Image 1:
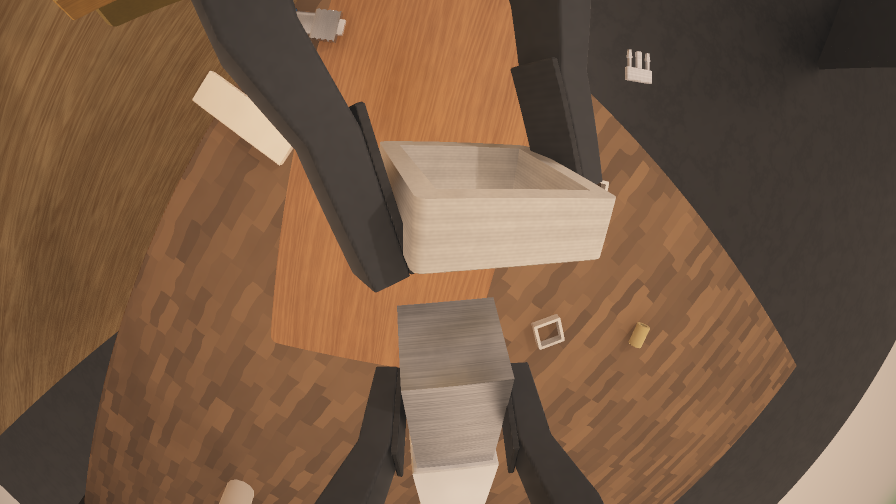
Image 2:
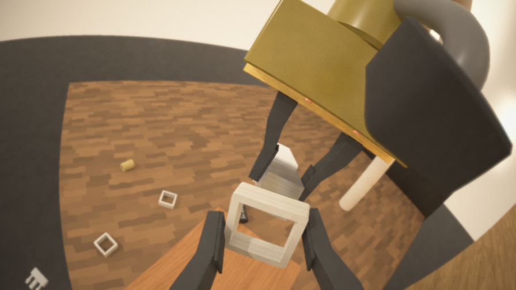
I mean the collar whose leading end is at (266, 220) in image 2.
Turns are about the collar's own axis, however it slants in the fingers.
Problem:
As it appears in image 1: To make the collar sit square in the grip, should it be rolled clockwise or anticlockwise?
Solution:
anticlockwise
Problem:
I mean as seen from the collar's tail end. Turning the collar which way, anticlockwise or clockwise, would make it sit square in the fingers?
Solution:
anticlockwise
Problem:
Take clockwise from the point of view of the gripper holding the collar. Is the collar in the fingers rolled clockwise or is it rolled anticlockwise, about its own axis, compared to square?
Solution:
clockwise
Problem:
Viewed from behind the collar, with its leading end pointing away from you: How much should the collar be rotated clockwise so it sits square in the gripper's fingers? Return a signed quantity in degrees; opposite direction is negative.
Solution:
-16
